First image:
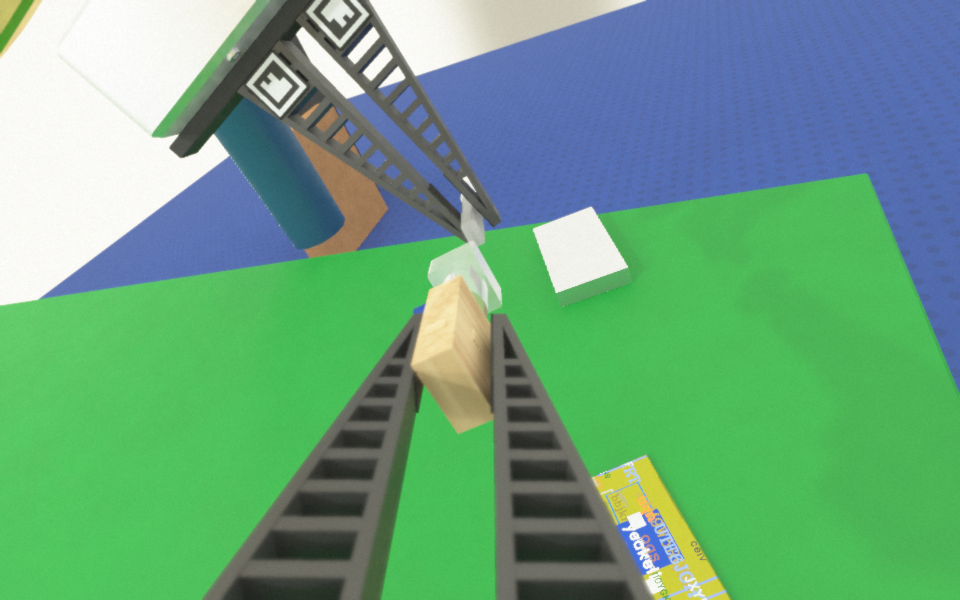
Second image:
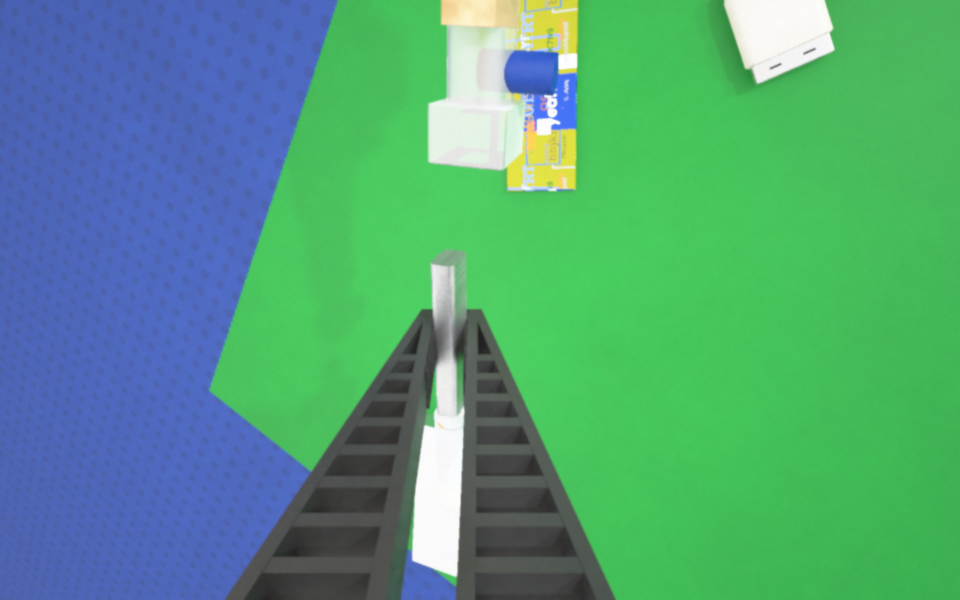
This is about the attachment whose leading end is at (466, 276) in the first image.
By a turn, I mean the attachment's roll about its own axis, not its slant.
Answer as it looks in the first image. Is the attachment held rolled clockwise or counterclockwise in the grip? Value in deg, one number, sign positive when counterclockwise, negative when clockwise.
28
